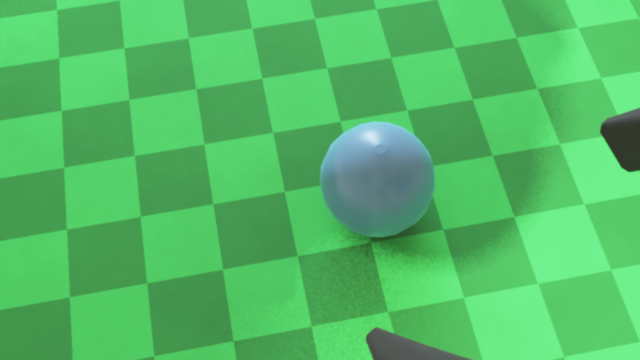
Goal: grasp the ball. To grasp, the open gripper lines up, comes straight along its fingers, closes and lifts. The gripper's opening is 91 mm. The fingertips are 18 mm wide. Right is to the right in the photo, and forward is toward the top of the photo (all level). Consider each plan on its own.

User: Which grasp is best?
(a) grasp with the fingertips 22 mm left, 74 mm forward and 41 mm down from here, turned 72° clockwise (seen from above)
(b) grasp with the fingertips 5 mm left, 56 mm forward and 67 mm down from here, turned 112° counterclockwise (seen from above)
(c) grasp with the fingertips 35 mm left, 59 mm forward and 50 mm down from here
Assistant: (c)

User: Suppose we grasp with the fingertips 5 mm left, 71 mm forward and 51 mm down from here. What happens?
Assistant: A finger hits the ball on the way in.

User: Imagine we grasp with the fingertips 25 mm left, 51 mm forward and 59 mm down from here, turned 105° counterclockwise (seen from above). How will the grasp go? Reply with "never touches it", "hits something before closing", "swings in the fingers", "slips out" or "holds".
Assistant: holds

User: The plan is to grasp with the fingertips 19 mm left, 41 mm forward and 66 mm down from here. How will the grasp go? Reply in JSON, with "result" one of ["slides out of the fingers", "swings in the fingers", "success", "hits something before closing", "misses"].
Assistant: {"result": "slides out of the fingers"}

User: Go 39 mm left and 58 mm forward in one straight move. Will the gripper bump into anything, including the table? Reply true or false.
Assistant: false

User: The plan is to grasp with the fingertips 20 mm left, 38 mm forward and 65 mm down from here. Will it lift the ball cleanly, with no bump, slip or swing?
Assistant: No
